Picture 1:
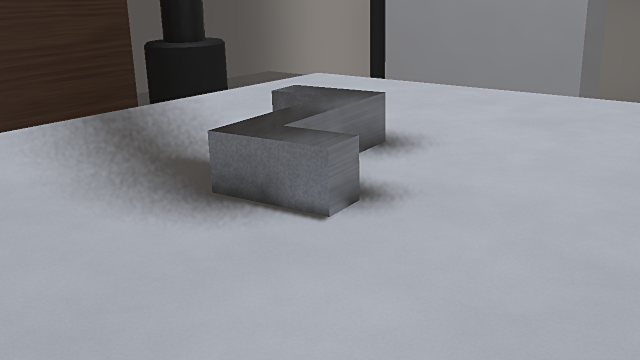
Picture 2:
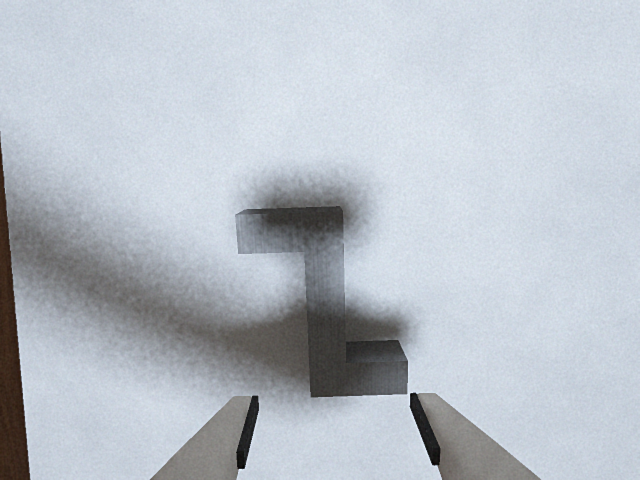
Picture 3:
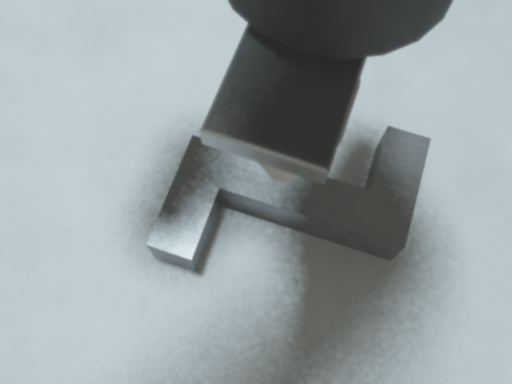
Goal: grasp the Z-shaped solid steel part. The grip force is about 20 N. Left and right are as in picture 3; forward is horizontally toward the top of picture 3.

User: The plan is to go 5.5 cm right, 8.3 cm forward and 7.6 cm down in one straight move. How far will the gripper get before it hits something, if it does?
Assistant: All the way
